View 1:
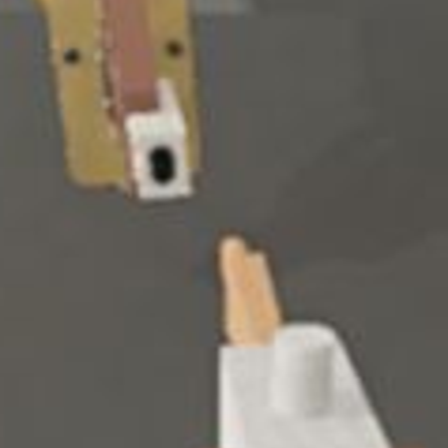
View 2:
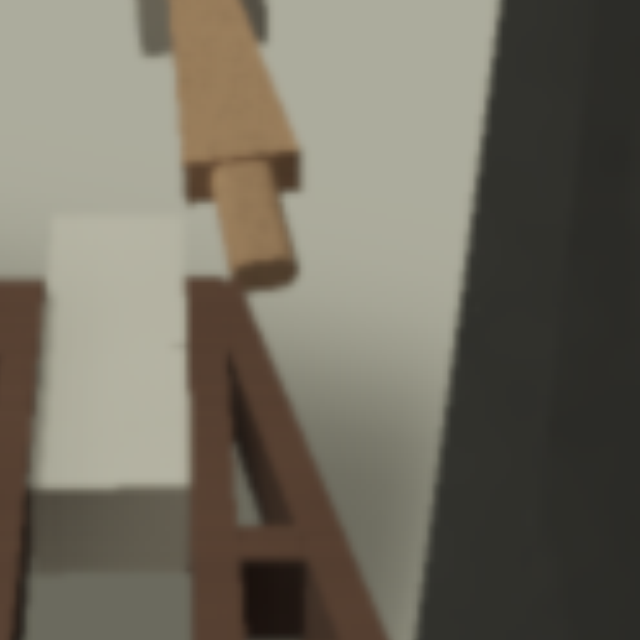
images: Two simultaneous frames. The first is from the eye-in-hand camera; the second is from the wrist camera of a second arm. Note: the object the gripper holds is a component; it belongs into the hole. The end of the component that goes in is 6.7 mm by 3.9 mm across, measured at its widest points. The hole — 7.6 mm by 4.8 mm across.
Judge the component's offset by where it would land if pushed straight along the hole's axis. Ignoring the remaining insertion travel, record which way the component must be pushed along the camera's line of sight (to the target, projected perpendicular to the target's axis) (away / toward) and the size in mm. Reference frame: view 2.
Toward, 10 mm
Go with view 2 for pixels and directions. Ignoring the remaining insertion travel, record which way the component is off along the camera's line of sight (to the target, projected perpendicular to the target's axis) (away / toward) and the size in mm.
Away, 10 mm
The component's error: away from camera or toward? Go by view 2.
Away from the camera.
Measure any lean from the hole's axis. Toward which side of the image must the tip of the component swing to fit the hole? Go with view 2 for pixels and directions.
Left
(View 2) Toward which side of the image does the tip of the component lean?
Right
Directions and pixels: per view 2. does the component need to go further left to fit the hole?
yes
